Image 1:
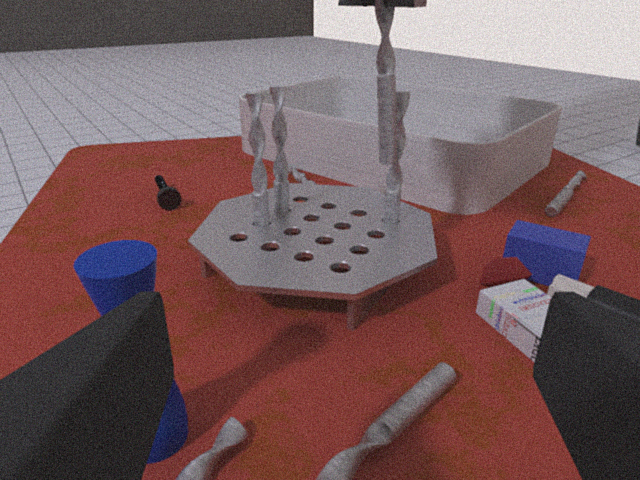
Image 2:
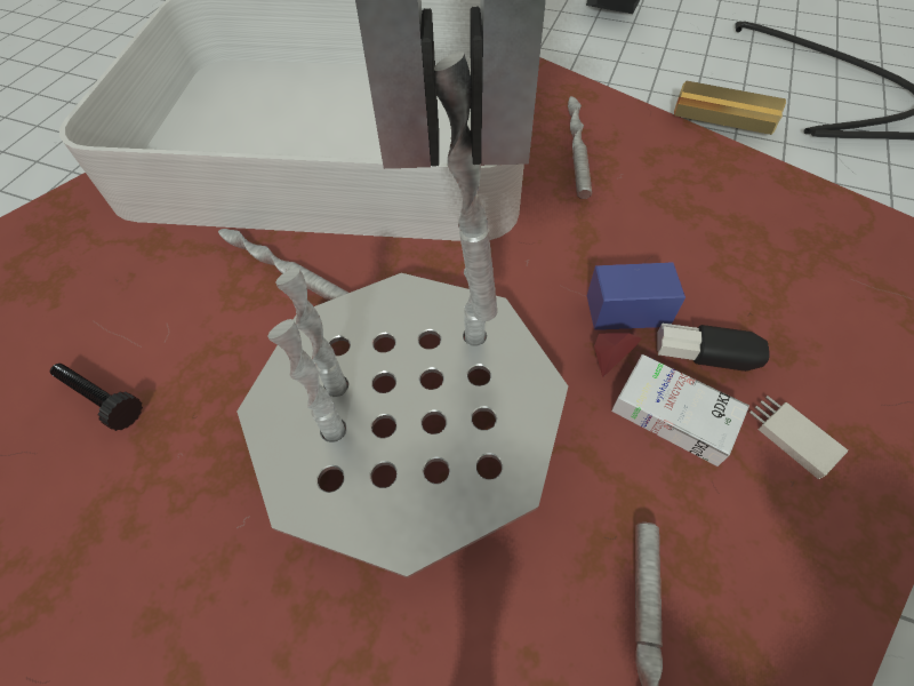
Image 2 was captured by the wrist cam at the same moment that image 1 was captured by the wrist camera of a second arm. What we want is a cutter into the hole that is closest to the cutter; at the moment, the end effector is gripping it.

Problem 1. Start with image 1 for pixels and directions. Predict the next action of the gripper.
Tilt the cutter's tail end 5 degrees right and 3 degrees closer to the camera, pivoting on its lower end. Shift the cutter 3.1 mm left and 2.1 mm closer to the camera. Then push it straight in.
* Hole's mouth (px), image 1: [376, 233]
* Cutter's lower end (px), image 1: [388, 163]
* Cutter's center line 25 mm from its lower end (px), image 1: [386, 104]
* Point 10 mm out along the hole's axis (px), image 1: [377, 214]
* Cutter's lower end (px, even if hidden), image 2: [485, 313]
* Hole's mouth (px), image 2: [479, 375]
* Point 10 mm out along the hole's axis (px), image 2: [479, 360]
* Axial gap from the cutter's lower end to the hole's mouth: 33.9 mm
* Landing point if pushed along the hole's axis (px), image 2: [483, 367]
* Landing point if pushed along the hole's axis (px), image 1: [382, 232]

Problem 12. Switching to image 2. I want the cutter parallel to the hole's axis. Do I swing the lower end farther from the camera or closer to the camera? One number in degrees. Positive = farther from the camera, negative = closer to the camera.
0
